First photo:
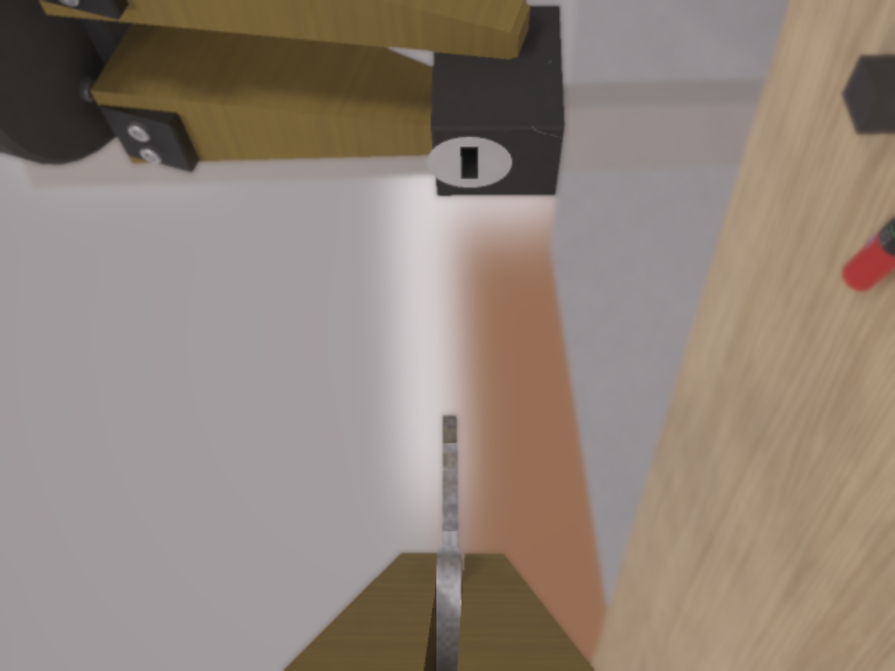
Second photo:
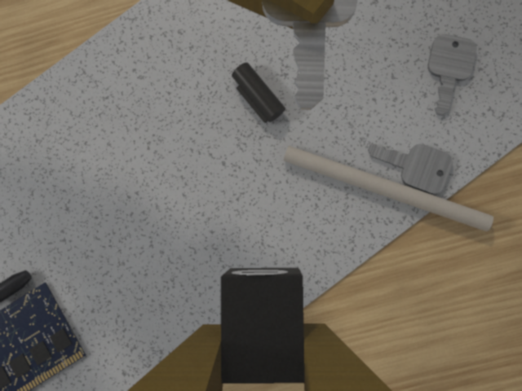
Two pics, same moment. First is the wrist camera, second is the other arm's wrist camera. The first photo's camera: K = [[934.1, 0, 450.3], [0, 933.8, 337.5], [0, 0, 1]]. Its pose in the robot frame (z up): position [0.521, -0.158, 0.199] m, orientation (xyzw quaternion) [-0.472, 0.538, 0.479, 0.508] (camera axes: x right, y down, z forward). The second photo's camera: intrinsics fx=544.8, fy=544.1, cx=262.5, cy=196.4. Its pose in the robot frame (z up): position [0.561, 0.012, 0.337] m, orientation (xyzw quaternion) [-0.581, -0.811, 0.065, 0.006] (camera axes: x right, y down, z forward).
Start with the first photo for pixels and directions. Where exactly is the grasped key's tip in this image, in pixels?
(449, 417)

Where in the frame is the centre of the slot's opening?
(469, 163)

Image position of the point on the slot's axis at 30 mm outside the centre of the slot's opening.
(467, 314)

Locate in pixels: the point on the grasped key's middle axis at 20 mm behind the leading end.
(450, 535)

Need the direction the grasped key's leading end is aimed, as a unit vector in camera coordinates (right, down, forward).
[-0.01, -0.93, 0.38]

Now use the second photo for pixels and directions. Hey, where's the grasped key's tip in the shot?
(305, 108)

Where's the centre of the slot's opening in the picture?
(259, 272)

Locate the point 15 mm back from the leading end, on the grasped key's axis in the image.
(307, 53)

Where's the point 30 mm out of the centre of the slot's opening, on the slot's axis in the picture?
(258, 160)

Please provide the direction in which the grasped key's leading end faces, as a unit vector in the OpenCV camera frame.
[-0.04, 1.00, -0.07]

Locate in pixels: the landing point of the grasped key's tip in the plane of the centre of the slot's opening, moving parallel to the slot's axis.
(308, 272)

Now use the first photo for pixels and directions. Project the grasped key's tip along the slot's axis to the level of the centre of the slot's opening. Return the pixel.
(454, 202)

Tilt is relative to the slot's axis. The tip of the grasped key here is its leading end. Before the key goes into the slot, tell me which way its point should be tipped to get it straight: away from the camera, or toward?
Away

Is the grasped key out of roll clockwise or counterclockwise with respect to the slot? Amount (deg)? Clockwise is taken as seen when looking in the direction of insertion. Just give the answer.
0.0 degrees

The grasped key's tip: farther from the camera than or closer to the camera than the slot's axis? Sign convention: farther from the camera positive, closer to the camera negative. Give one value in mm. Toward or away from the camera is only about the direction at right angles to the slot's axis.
12.9

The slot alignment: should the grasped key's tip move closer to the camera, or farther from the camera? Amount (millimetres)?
12.9 mm closer

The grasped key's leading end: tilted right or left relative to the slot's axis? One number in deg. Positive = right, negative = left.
-1.4

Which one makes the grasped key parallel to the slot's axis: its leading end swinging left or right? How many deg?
1.4 degrees right

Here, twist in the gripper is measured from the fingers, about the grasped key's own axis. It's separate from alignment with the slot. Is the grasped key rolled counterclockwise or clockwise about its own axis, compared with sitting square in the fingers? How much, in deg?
0.0 degrees

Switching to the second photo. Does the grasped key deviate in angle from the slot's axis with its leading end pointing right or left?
Left

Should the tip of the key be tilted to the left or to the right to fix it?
The tip should be tilted to the right.
